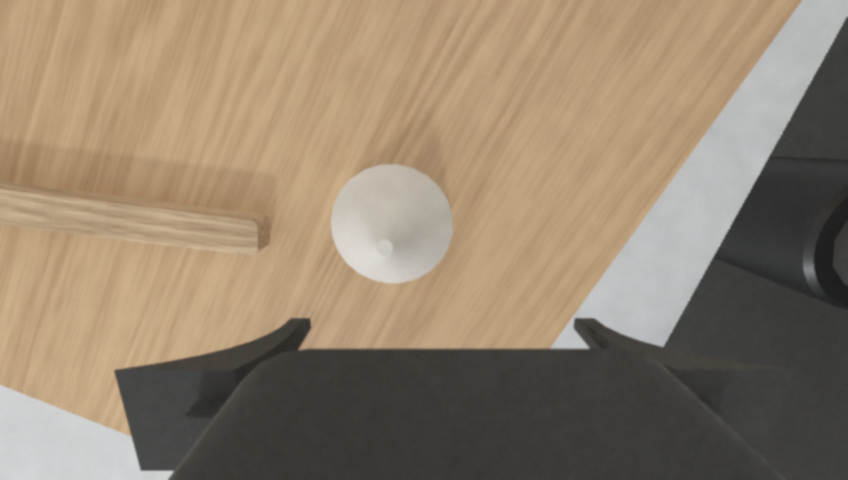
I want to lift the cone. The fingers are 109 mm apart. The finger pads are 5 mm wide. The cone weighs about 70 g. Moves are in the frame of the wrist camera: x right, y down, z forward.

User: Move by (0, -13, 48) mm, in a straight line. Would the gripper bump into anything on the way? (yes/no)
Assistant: no

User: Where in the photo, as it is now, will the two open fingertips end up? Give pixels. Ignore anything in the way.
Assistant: (338, 278) and (536, 278)

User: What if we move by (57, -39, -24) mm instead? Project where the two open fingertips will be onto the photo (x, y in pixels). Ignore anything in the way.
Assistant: (451, 227) and (763, 227)

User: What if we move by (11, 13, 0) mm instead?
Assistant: (337, 352) and (599, 352)
